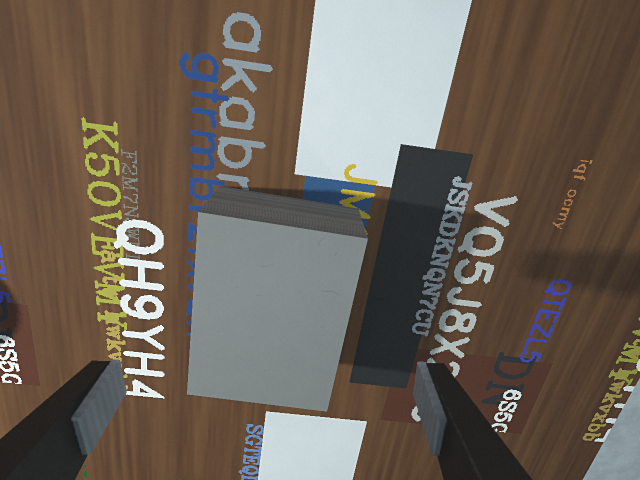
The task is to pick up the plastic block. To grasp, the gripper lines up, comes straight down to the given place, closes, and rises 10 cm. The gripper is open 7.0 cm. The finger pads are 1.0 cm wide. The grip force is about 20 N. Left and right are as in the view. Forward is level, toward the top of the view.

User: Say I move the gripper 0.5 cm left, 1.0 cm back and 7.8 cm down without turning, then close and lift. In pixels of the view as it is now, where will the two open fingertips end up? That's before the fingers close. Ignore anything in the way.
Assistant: (197, 266) and (361, 268)

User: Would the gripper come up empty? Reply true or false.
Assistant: false

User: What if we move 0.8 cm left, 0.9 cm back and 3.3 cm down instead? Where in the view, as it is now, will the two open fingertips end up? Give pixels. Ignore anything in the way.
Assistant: (149, 326) and (365, 327)

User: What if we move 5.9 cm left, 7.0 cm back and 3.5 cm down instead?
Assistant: (44, 456) and (226, 457)
